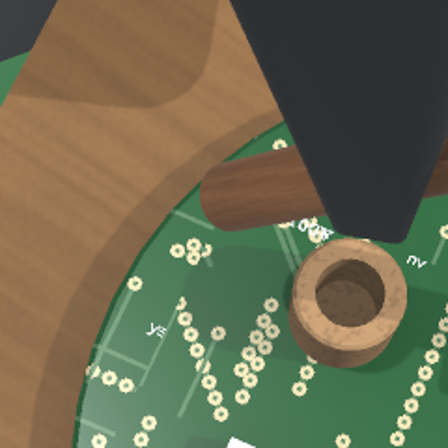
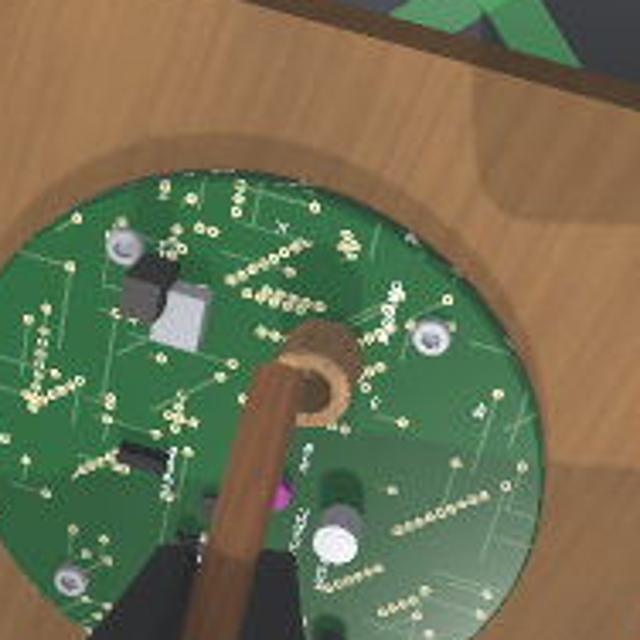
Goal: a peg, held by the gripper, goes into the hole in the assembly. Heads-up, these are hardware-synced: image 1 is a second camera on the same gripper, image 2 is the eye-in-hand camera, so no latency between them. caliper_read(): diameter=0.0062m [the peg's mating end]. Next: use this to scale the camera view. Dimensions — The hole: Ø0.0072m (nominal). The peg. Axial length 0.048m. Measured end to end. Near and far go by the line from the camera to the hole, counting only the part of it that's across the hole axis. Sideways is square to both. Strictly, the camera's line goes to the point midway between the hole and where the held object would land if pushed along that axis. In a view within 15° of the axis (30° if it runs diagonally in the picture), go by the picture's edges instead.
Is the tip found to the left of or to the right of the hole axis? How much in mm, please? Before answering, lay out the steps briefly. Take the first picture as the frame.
Tip at (230, 196), hole at (350, 292)
Gap along the axis ≈ 20.1 mm
Pushed straight in, it lands at (229, 253)
Its miss has a component of 121.7 px left
Scale that way ≈ 9.86 px/mm
Offset = 121.7 / 9.86 = 12.3 mm
Answer: 12.3 mm left

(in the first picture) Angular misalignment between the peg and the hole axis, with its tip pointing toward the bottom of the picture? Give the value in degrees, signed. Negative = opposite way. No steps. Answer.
-7

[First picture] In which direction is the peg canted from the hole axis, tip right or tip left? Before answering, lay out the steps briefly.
Tip at (230, 196)
30 mm back along its center line: (442, 152)
If it were straight, that would be at (231, 73)
The difference has a component of 215.6 px right
At about 14.09 px/mm, that's 215.6 / 14.09 = 15.3 mm
Its back end leans asin(15.3 / 30) = 31° that way, so its tip points left
Answer: Left

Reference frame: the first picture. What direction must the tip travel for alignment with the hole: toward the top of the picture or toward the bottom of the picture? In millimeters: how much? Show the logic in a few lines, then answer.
Tip at (230, 196), hole at (350, 292)
Gap along the axis ≈ 20.1 mm
Pushed straight in, it lands at (229, 253)
Its miss has a component of 36.6 px toward the top of the picture
Scale that way ≈ 9.58 px/mm
Offset = 36.6 / 9.58 = 3.8 mm
Answer: 3.8 mm down
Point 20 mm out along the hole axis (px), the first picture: (368, 242)
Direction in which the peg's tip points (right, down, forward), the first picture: [-0.59, 0.07, 0.80]
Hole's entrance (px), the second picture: (306, 390)
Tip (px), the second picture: (279, 375)
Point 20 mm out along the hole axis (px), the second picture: (269, 467)
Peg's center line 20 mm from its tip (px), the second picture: (238, 531)
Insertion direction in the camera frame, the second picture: [0.19, -0.41, 0.89]
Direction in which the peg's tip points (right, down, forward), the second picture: [0.19, -0.82, 0.54]
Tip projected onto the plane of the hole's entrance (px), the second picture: (317, 305)
